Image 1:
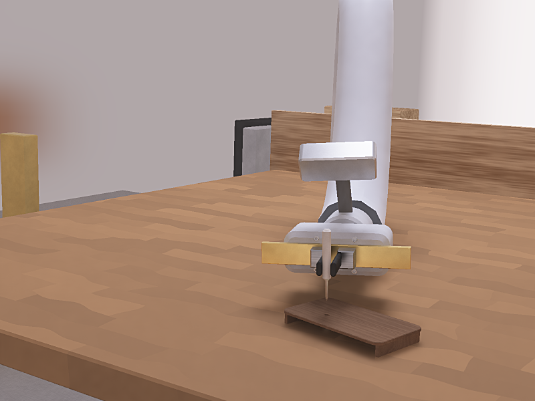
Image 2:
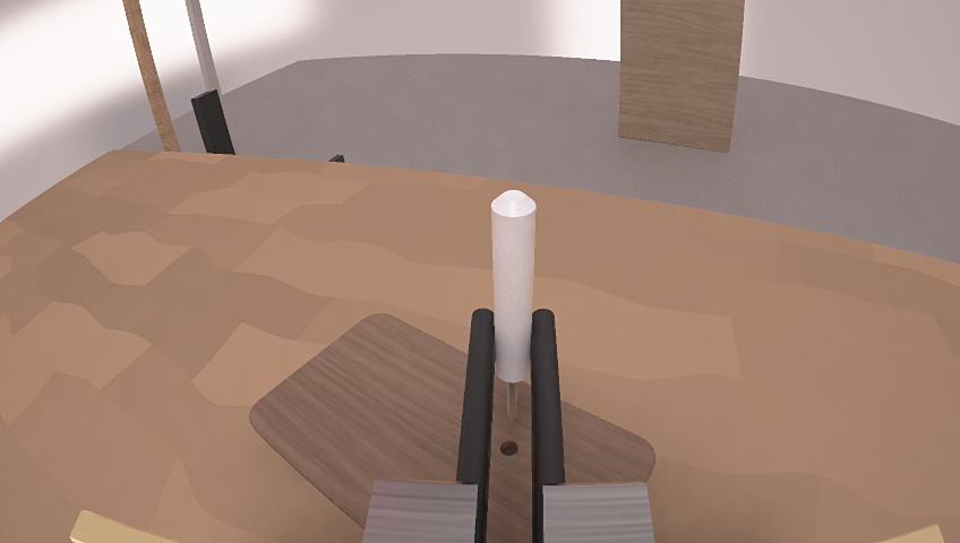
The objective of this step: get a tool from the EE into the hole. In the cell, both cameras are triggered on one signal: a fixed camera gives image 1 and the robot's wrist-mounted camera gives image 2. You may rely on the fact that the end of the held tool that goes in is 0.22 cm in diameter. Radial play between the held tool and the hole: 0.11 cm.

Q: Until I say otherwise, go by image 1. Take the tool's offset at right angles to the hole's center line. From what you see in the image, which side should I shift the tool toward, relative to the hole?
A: The right

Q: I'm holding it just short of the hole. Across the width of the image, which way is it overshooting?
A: To the left.

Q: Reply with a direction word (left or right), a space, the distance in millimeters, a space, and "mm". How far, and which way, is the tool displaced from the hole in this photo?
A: left 1 mm

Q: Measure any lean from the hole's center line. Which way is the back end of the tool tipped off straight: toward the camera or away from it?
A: The back end is tipped away from the camera.

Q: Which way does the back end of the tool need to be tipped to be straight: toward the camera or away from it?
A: The back end needs to be tipped toward the camera.

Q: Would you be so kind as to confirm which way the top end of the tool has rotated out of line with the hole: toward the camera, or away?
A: Away

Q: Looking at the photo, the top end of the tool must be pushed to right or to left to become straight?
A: right

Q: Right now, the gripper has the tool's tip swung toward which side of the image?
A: Right

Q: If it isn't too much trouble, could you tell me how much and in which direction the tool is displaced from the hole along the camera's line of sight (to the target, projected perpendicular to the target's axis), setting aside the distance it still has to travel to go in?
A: 1 mm away from the camera

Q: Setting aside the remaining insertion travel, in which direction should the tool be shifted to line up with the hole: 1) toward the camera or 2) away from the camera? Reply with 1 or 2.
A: 1
